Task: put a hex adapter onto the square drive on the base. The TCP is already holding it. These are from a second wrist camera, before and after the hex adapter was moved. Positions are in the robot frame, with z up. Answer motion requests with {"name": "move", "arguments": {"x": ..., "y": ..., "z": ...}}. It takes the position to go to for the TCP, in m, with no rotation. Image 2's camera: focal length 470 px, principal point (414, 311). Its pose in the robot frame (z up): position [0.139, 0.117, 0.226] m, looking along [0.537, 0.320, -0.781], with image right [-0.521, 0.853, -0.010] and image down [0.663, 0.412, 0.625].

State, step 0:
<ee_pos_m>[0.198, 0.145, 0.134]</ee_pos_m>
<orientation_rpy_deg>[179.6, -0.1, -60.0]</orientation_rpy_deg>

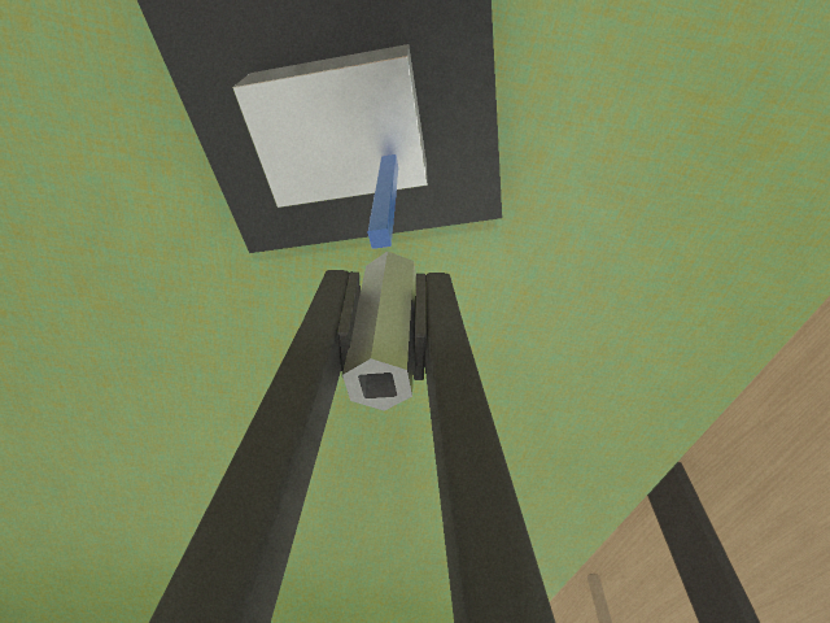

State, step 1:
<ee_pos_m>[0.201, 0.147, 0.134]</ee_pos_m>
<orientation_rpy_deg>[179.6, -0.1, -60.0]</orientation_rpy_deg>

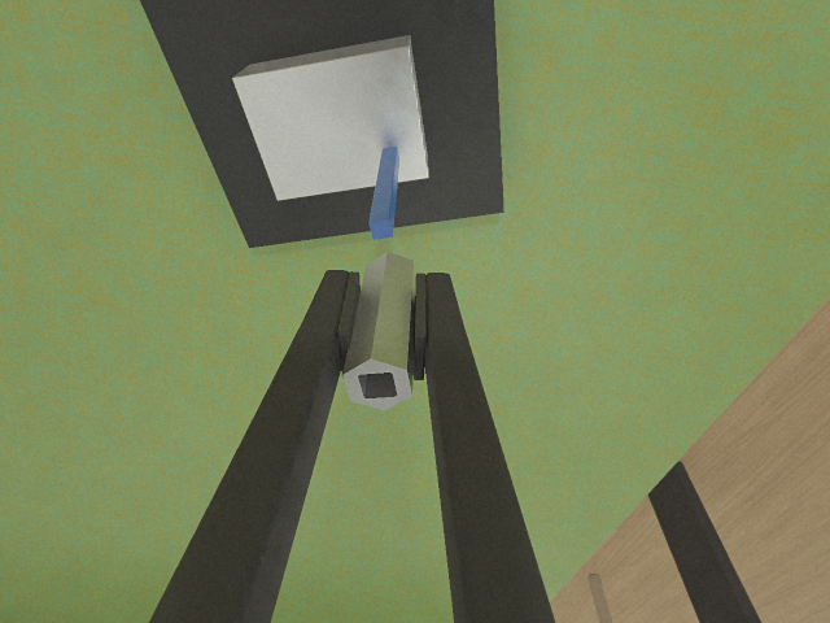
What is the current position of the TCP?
[0.201, 0.147, 0.134]
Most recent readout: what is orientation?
[179.6, -0.1, -60.0]
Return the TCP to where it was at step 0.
{"name": "move", "arguments": {"x": 0.198, "y": 0.145, "z": 0.134}}
